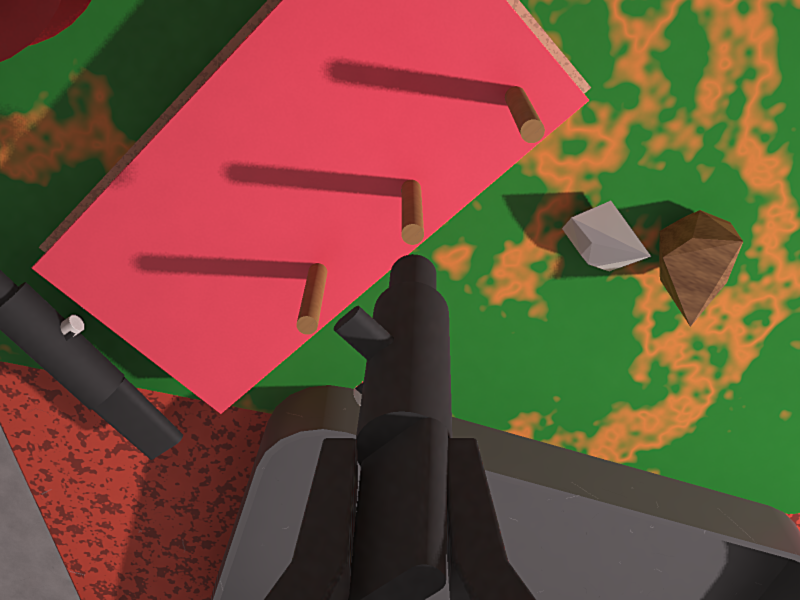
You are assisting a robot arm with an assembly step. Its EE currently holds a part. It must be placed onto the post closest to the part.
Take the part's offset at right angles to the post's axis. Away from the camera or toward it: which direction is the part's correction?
Toward the camera.

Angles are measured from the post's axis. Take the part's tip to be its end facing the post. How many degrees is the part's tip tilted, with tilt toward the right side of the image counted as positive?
2°
